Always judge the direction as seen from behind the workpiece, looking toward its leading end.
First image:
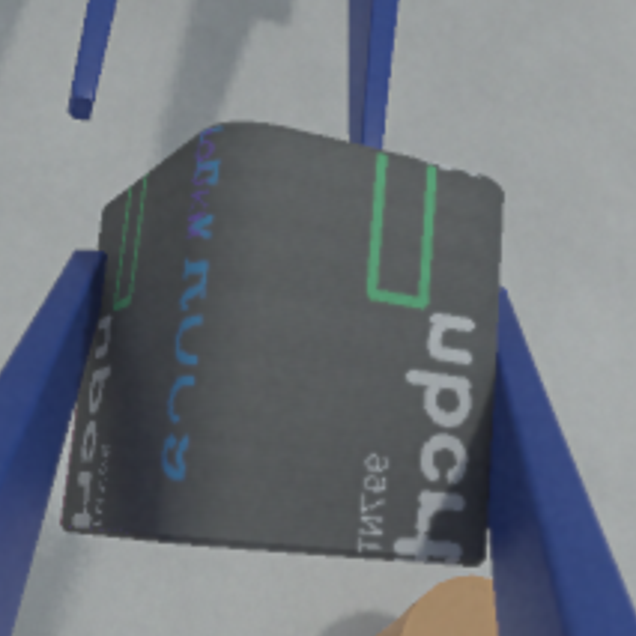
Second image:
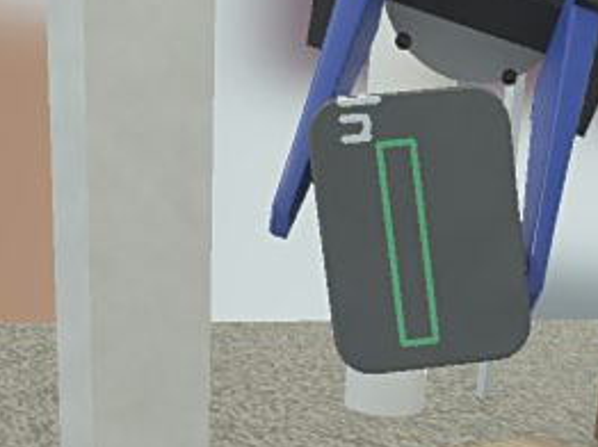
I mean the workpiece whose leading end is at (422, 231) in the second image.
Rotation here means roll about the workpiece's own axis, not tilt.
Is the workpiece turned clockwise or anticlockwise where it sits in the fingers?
Clockwise

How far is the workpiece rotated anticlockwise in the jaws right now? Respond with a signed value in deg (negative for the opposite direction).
-23
